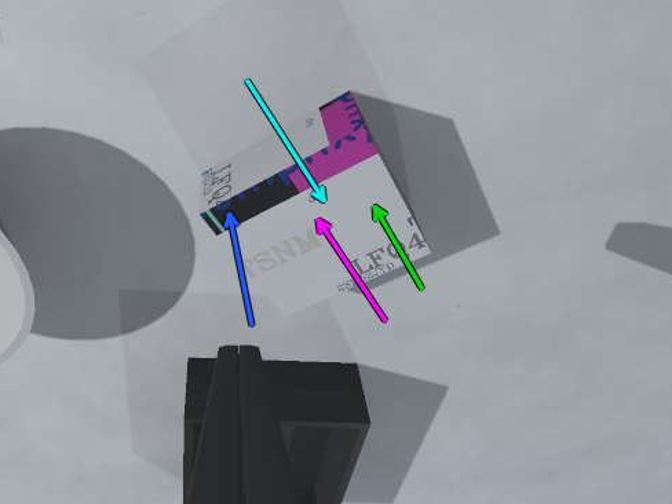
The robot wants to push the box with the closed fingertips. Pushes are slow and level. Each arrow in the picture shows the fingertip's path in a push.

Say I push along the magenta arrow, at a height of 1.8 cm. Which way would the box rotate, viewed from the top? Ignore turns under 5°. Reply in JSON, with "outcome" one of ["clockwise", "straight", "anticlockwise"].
{"outcome": "straight"}

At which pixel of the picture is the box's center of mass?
[314, 212]

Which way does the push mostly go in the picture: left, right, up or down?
up

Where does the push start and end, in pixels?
From [384, 320] to [318, 220]
